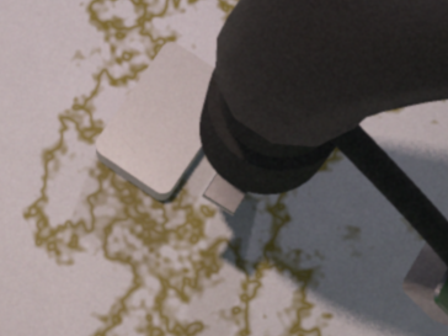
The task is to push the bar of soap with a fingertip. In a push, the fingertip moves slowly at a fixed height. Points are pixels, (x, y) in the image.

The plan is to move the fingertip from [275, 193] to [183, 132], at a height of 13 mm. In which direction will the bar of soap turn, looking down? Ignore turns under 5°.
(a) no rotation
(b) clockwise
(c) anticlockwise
a
